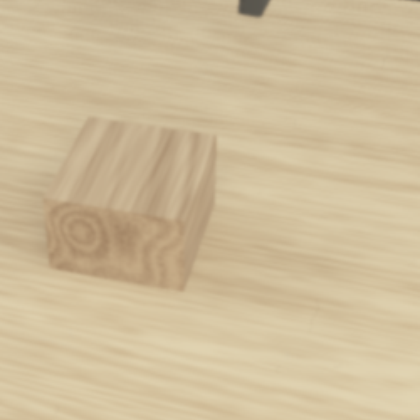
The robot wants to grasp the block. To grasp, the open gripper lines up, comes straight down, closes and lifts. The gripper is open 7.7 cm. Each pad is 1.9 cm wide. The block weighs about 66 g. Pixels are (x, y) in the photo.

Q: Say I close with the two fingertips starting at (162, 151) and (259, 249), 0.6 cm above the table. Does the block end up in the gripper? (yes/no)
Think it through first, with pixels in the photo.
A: Way in: clear.
The fingers overlap it by 3.0 cm from their tips.
They meet a corner or a slope.
That's too steep for friction to hold.
Answer: no
